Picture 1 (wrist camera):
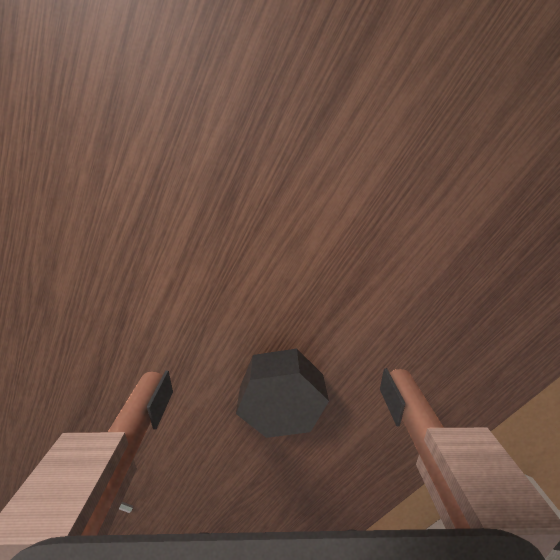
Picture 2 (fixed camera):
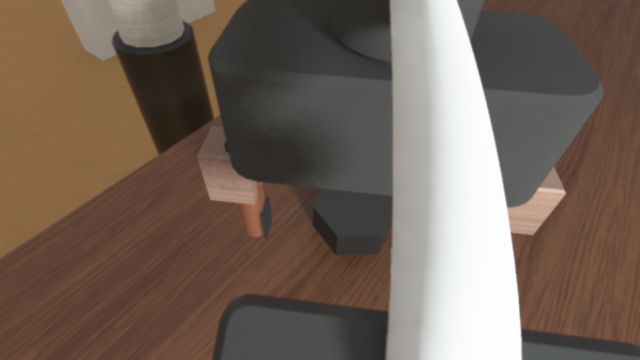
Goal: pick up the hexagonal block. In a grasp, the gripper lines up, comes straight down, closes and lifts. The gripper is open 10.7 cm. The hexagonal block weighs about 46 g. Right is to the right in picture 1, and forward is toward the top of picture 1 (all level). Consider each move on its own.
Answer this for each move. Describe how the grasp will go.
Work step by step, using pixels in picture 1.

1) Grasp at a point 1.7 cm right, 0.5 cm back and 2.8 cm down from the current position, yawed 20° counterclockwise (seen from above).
Open fingertips: (224, 376) and (391, 326)
Their height above the table: 1.2 cm
Way in: clear.
The fingers overlap it by 1.0 cm from their tips.
They only catch its edge, so the first finger pushes it aside.
Answer: A finger catches its edge, and pushes it aside.

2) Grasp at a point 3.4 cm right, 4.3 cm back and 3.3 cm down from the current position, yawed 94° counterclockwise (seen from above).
Open fingertips: (326, 325) and (327, 442)
Their height above the table: 0.7 cm
Way in: clear.
The fingers overlap it by 1.6 cm from their tips.
They meet a corner or a slope.
That's too steep for friction to hold.
Answer: It slips out as the fingers close.
